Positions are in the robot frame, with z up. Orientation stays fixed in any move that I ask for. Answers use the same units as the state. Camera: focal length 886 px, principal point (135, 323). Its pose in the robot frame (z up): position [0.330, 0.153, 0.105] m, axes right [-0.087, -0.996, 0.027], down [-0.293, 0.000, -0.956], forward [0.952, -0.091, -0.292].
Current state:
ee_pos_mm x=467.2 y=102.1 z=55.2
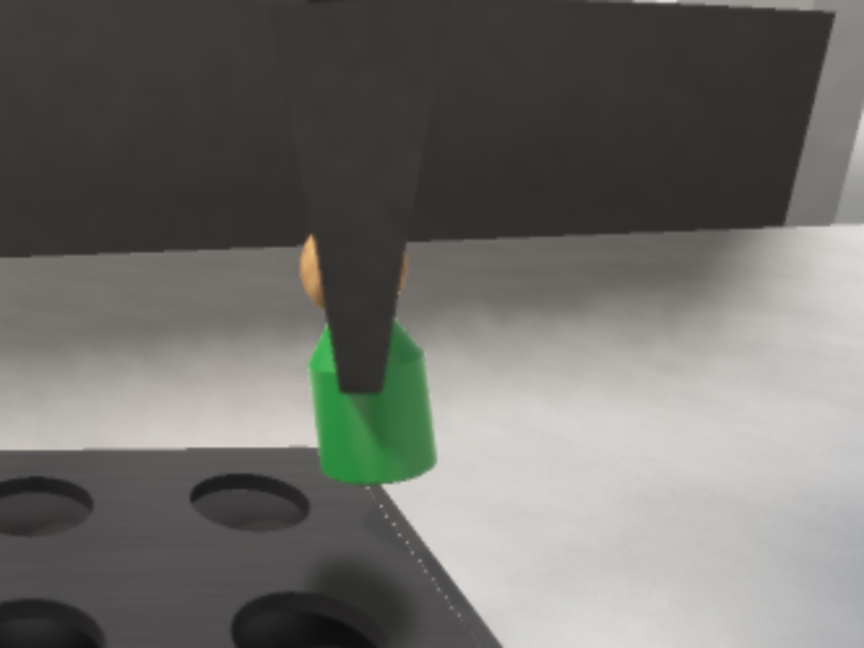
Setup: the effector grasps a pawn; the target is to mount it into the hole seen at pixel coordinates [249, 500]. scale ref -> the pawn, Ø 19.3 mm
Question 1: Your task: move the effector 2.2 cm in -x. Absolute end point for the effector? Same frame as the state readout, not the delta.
x=445.2 y=102.1 z=55.2
